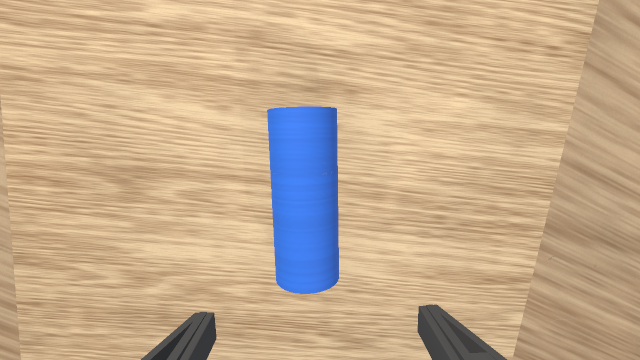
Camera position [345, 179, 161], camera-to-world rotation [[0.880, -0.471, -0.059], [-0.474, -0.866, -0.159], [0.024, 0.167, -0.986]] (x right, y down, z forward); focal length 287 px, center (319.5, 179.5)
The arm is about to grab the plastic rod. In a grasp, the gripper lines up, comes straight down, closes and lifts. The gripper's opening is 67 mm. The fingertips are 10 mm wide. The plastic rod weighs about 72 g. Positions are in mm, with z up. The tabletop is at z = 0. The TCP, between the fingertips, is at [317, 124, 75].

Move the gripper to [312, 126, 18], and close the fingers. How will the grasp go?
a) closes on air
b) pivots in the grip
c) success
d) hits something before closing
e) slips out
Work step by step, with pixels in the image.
Open fingertips: [241, 253] and [367, 250]
Their height above the table: 18 mm
Way in: clear.
The fingers overlap it by 16 mm from their tips.
Width at the pads: 33 mm
Once gripped, the pads press on it about 5° from head-on.
Weight: about 72 g
Center of mass: [305, 197], 29 mm horizontally from the middle of where it's gripped
The pads can hold that.
Answer: c
